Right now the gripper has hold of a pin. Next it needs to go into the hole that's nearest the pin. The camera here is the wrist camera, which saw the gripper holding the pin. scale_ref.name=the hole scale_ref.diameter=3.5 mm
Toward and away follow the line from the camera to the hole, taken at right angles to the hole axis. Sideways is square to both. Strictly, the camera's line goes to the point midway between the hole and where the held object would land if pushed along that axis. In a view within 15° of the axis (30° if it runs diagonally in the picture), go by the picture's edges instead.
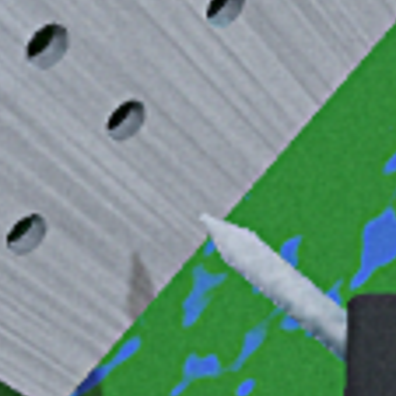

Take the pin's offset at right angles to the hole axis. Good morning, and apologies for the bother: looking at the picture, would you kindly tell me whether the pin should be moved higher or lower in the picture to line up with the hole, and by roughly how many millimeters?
Higher, by 2 mm
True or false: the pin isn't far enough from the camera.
False
